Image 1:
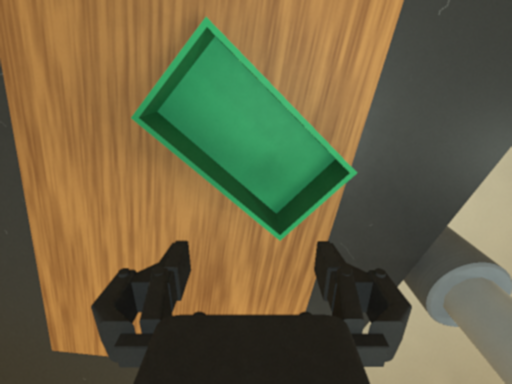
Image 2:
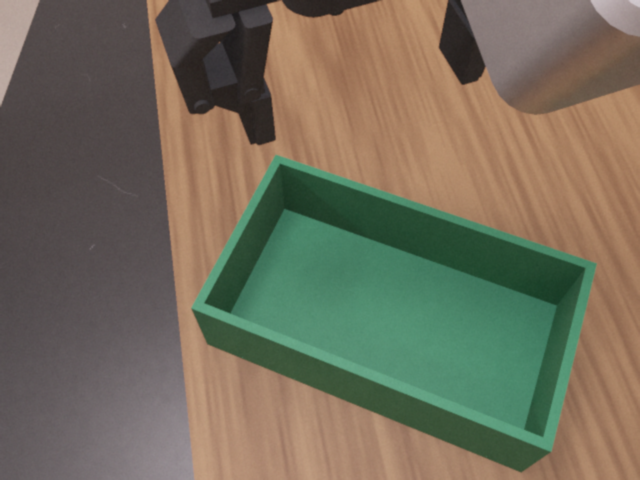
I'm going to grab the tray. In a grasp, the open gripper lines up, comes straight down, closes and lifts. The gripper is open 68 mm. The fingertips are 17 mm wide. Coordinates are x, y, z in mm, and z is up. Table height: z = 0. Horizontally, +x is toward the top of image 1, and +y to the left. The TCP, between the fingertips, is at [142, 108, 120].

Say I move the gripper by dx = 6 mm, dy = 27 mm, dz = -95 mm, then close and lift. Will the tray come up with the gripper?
Yes

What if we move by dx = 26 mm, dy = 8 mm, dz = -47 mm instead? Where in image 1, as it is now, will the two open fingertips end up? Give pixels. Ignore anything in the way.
[189, 181] and [291, 182]

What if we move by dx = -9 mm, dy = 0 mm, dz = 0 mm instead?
[191, 269] and [313, 270]
